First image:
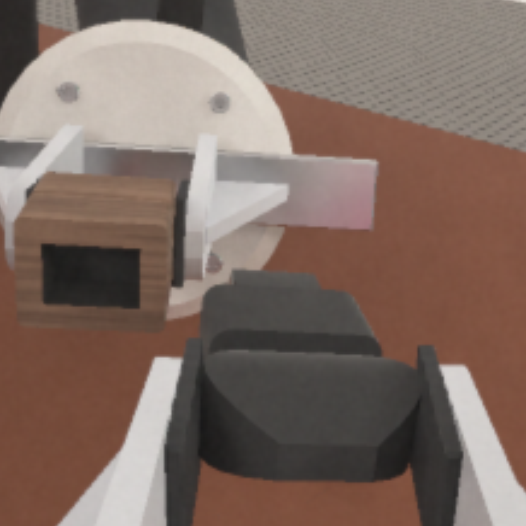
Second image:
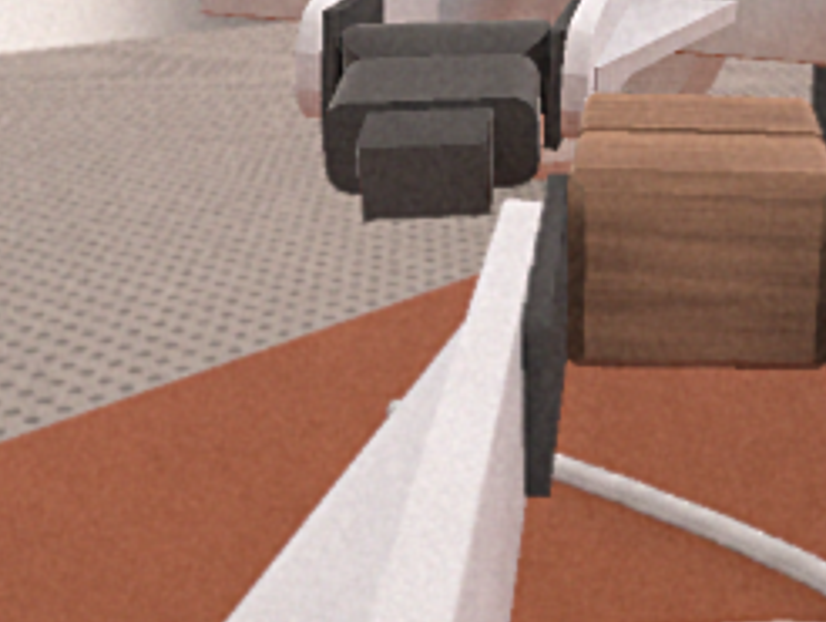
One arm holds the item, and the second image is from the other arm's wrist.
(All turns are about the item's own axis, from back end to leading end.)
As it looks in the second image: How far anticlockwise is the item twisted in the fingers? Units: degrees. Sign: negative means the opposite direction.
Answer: +4
